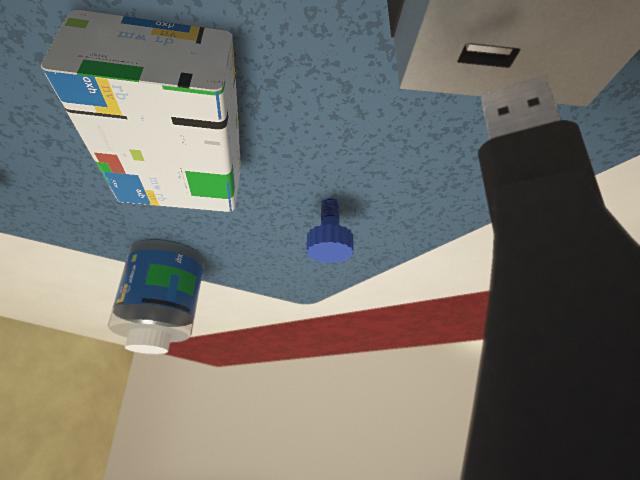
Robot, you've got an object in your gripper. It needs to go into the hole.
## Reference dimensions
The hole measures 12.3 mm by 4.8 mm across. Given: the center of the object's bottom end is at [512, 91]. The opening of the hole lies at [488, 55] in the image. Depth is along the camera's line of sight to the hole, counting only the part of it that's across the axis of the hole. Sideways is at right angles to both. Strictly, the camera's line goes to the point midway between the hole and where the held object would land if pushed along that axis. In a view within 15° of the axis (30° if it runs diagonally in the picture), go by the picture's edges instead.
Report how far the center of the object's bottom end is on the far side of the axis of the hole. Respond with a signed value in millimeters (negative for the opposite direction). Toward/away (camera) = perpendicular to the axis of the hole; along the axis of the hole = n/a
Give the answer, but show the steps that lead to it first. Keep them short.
Leading end at [512, 91], hole at [488, 55]
Gap along the axis ≈ 10.9 mm
Pushed straight in, it lands at [501, 56]
Its miss has a component of 6.6 px further from the camera
Scale that way ≈ 3.6 px/mm
Offset = 6.6 / 3.6 = 1.8 mm
Final answer: 1.8
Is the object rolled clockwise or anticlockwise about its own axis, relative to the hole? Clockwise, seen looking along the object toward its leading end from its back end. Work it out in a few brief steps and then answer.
Across its leading end, its midline runs from [481, 101] to [546, 81]
Matched to the hole, that would run from [484, 89] to [540, 93]
So it's rolled about 32° anticlockwise
Final answer: anticlockwise
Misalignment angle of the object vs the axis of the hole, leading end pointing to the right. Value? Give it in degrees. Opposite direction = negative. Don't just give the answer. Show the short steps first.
Leading end at [512, 91]
20 mm back along its center line: [534, 175]
If it were straight, that would be at [537, 169]
The difference has a component of 4.3 px to the left
At about 6.38 px/mm, that's 4.3 / 6.38 = 0.7 mm
Its back end leans asin(0.7 / 20) = 2° that way, so its leading end points to the right
Final answer: 2
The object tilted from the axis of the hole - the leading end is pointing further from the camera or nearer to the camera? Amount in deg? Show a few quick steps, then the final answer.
If it were straight, the object would be seen about 46° from end-on
It's seen about 51° from end-on
Its back end leans 51 - 46 = 5° further from the camera, so its leading end points nearer to the camera
Final answer: 5° nearer
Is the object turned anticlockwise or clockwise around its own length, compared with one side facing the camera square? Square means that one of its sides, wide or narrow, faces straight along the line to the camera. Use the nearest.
clockwise
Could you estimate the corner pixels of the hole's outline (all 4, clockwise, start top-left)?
[465, 42], [521, 48], [509, 68], [456, 62]
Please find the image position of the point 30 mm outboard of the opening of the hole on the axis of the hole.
[520, 164]
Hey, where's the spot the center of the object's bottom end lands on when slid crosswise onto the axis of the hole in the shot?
[498, 90]
